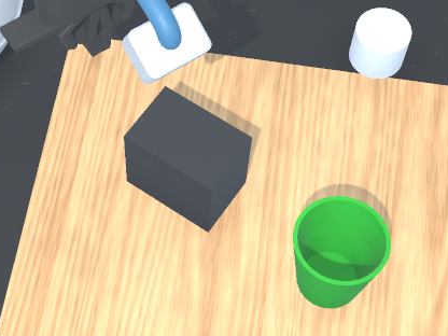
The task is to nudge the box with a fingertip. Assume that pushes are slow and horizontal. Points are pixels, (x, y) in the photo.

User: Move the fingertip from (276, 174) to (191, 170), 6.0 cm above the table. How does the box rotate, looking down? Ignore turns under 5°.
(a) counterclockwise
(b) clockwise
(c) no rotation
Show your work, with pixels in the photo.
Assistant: In the photo, it goes mostly left.
The center of mass is at (187, 160). Projected to the push's height, it's at (187, 148).
The push's line passes below the center of mass.
Pushing left, below the center of mass, turns it clockwise.
Answer: b
